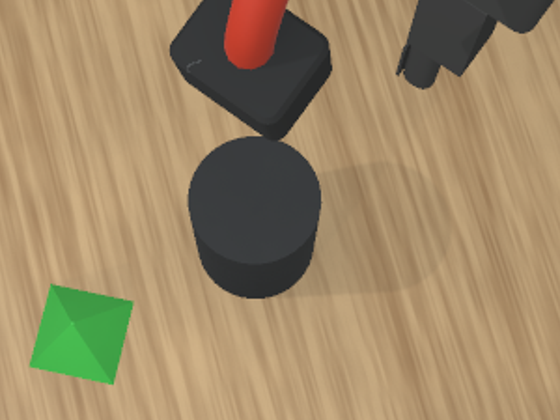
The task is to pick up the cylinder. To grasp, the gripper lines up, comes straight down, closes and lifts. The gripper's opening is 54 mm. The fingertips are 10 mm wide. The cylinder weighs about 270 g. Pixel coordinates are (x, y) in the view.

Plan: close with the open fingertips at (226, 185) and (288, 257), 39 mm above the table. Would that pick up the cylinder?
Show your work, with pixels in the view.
Way in: a finger hits the cylinder at (296, 250).
Answer: No.
